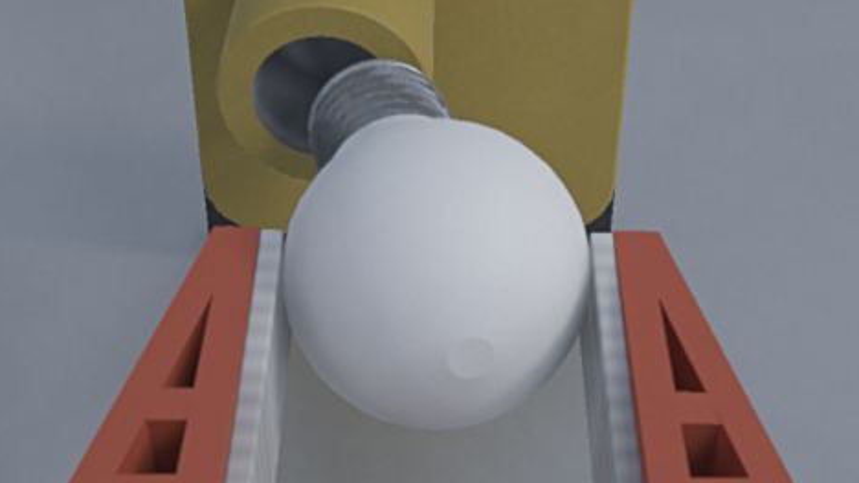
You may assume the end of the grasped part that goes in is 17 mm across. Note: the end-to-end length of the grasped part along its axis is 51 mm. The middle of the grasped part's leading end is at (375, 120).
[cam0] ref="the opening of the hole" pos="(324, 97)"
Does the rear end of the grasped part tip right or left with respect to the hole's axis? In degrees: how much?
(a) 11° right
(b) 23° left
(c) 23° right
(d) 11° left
a
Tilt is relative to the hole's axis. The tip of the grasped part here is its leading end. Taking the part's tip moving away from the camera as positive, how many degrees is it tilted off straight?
11°
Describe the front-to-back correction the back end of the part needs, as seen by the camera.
Leaning away from the camera
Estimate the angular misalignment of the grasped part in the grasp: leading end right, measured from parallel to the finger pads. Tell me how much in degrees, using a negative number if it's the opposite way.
-12
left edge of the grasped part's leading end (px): (312, 118)
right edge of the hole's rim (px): (395, 105)
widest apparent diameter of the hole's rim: 145 px
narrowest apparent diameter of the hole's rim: 119 px
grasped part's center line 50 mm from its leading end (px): (468, 351)
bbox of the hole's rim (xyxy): [251, 36, 395, 156]
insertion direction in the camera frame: [-0.01, -0.57, 0.82]
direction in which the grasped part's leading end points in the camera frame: [-0.23, -0.42, 0.88]
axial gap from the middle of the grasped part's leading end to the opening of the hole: 3.8 mm
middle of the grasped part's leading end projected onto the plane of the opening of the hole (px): (377, 102)
